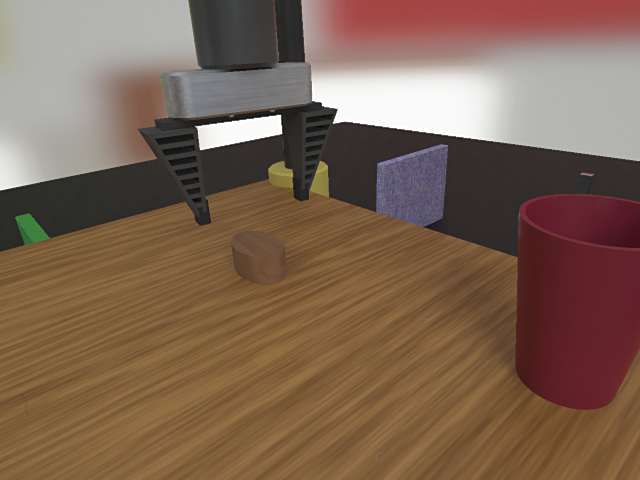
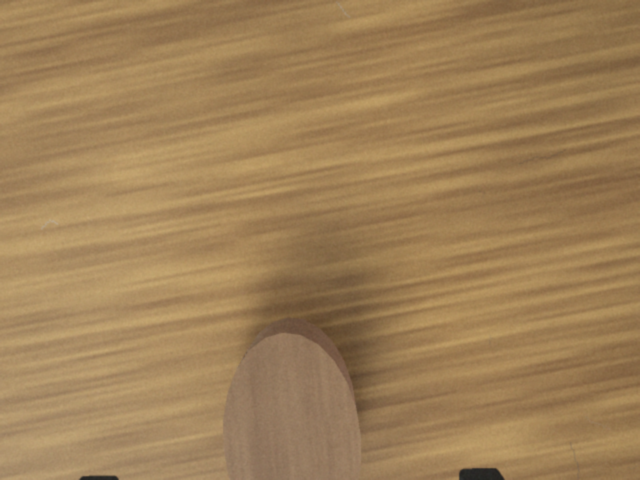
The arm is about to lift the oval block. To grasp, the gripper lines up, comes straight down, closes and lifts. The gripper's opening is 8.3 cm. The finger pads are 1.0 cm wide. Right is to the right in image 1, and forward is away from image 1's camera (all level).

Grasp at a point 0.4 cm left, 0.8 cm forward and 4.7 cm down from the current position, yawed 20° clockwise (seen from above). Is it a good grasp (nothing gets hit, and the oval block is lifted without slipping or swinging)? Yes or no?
Yes
